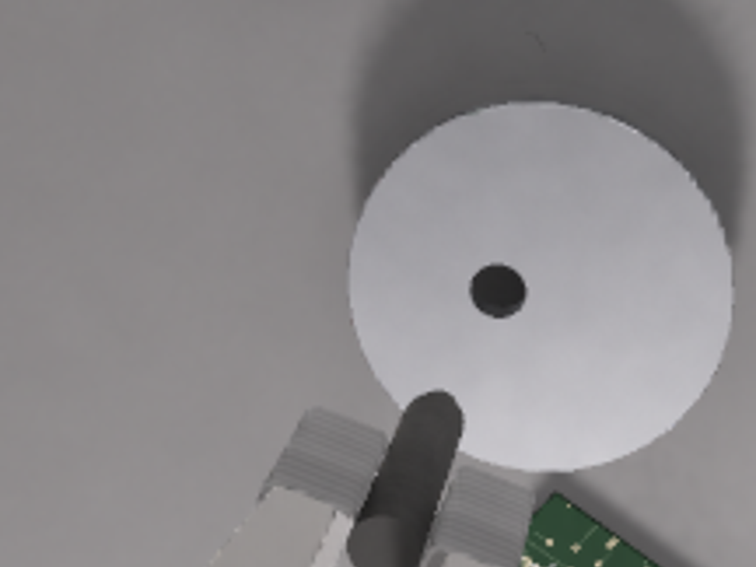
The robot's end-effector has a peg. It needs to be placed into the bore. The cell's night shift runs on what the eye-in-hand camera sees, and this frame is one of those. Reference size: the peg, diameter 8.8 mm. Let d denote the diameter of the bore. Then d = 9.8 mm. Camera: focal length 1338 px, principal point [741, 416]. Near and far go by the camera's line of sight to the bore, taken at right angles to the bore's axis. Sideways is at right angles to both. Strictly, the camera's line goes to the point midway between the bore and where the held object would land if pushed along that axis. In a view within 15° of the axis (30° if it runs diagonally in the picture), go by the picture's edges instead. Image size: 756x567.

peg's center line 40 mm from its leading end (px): [390, 534]

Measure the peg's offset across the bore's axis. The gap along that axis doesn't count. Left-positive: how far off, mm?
2 mm

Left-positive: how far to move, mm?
-2 mm
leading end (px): [439, 407]
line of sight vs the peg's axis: 24°

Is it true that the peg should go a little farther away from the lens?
No

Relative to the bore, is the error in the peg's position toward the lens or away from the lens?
Away from the lens
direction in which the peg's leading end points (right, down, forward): [-0.06, -0.39, 0.92]
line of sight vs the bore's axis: 19°
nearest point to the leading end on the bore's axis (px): [470, 370]

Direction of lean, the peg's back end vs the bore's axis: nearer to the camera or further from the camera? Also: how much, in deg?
0°
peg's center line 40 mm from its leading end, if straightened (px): [390, 534]
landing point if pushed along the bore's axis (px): [471, 323]
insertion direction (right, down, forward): [-0.06, -0.39, 0.92]
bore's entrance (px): [498, 291]
